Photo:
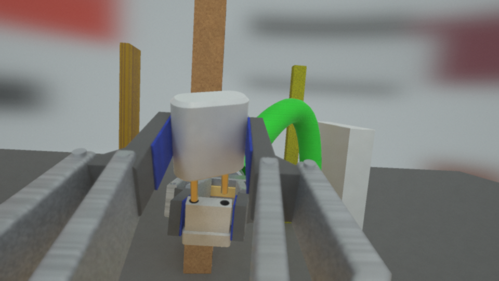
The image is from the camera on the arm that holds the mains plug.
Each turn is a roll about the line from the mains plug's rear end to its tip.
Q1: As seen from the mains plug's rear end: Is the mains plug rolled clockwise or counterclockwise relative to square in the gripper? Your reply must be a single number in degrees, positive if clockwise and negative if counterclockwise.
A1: -25

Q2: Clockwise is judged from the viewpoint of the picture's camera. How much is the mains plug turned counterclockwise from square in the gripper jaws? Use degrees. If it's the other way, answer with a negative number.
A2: 25

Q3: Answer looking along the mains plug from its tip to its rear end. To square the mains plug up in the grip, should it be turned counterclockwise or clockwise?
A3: Counterclockwise

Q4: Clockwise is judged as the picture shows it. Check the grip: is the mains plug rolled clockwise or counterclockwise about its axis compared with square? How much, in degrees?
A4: 25 deg counterclockwise
